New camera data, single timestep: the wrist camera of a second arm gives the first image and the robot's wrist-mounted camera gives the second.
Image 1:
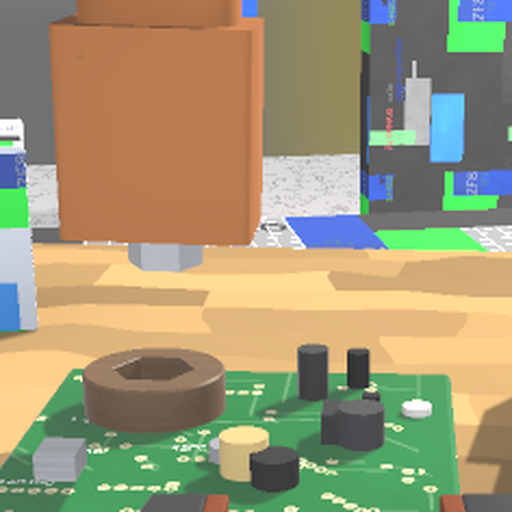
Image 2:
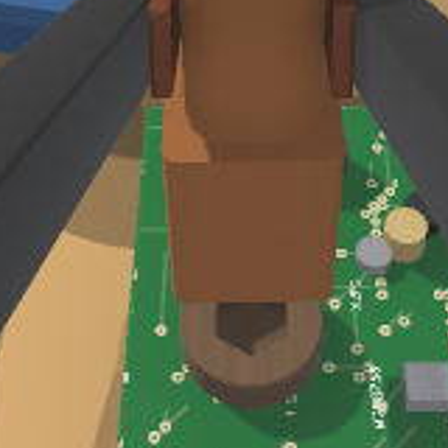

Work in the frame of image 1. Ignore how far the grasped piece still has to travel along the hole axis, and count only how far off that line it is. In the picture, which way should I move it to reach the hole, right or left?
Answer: left

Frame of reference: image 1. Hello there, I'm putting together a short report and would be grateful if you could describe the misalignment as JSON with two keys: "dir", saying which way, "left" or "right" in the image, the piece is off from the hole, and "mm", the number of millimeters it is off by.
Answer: {"dir": "right", "mm": 2.8}

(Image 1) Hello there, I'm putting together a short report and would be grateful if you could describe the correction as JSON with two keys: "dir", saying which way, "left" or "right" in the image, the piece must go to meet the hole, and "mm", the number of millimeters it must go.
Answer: {"dir": "left", "mm": 2.8}
